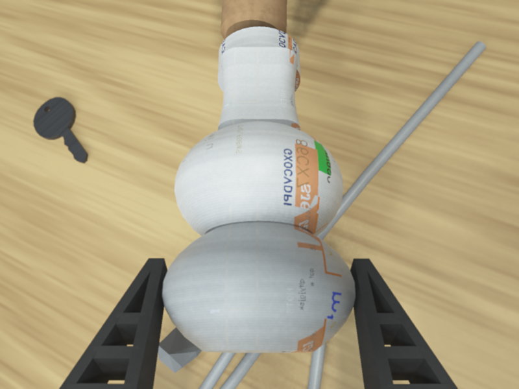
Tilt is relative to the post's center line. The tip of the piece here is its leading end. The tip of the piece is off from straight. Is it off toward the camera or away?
away

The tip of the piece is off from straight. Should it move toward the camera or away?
toward

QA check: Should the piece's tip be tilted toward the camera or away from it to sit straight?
The tip should be tilted 7° toward the camera.

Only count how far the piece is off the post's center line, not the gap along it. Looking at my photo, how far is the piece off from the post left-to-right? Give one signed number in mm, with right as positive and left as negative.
+2.4 mm

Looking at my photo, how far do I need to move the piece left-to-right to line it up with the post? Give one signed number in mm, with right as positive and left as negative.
-2.4 mm
